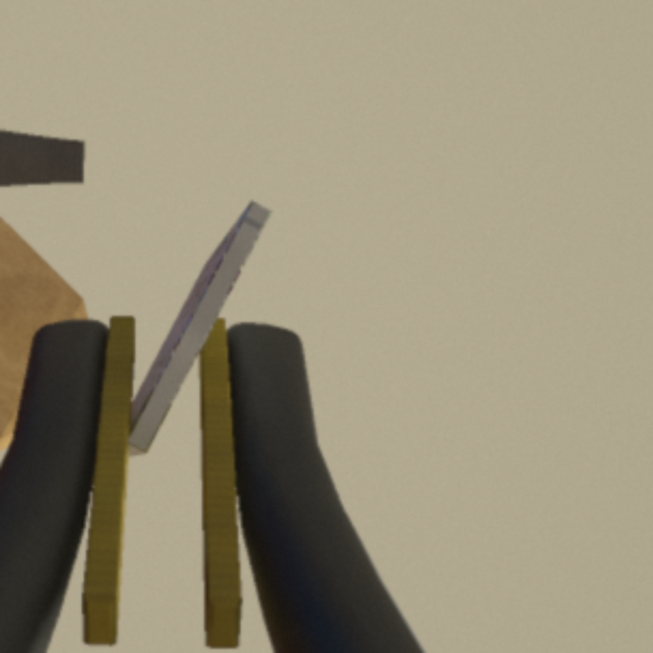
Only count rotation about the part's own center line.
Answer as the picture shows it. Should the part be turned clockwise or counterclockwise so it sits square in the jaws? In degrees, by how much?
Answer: counterclockwise, 26°
